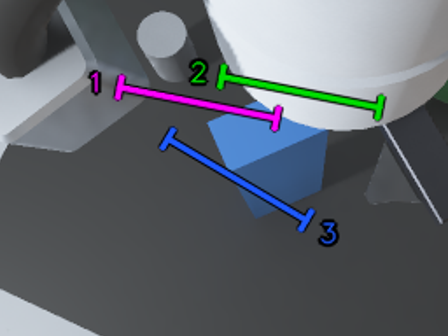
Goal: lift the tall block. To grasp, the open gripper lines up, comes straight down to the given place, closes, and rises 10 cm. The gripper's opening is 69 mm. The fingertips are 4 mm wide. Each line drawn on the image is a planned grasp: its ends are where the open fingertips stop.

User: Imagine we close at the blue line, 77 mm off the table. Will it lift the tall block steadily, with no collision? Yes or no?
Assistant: No
